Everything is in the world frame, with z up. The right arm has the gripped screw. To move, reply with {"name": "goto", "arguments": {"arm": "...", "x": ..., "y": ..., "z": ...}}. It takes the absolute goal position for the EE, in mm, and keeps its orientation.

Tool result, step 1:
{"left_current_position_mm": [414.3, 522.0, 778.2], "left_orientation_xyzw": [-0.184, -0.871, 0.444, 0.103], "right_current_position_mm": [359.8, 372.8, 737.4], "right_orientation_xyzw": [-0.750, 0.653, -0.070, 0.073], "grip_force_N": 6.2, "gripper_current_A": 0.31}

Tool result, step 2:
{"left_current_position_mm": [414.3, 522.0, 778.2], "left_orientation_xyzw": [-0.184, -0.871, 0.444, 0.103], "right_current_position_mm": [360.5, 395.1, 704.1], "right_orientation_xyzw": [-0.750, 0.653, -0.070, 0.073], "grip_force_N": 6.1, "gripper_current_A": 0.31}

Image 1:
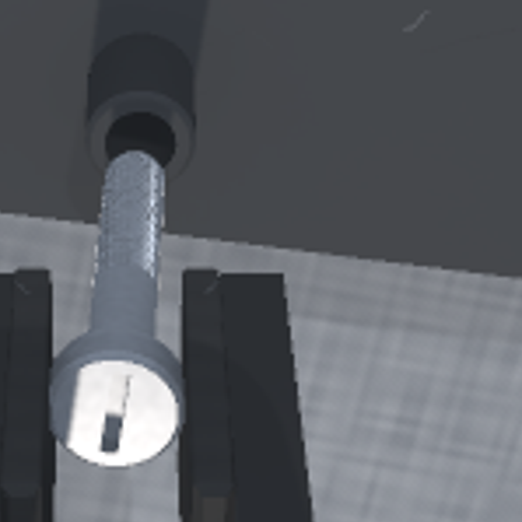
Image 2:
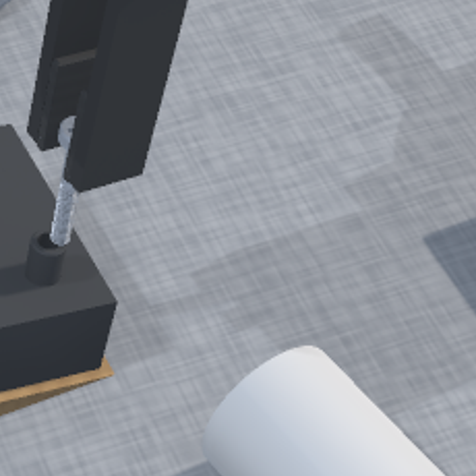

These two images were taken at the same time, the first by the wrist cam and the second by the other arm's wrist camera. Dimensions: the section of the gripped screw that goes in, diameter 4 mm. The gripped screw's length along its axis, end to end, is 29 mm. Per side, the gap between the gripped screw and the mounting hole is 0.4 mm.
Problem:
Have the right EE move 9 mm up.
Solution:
{"name": "goto", "arguments": {"arm": "right", "x": 360.5, "y": 395.1, "z": 713.1}}
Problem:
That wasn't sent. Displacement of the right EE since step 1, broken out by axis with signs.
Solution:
[0.7, 22.3, -33.3]
